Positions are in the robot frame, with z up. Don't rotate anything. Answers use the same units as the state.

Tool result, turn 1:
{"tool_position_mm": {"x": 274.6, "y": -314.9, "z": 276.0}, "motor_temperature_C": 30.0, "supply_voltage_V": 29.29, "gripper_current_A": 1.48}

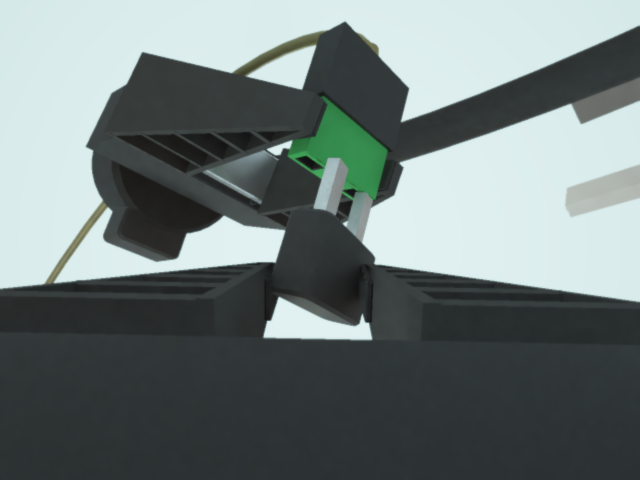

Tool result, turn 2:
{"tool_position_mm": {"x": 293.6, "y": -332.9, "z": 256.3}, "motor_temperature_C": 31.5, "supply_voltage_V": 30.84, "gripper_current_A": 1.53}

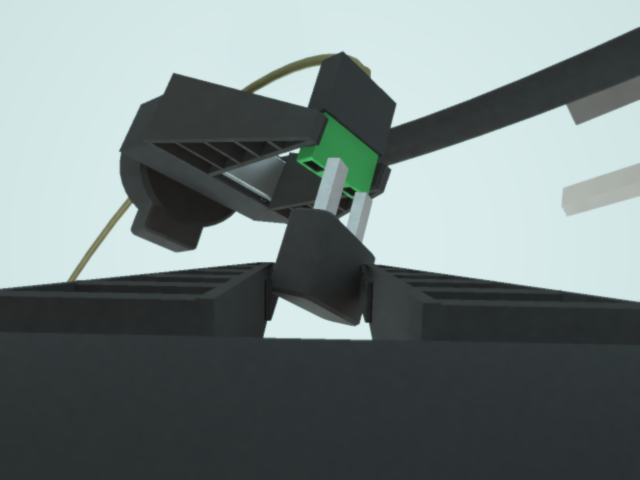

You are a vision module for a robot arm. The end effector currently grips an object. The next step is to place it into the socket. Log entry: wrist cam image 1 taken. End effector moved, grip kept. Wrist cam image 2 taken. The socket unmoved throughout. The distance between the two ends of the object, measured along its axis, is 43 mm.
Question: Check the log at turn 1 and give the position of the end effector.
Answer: {"x": 274.6, "y": -314.9, "z": 276.0}

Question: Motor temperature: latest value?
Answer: 31.5 C
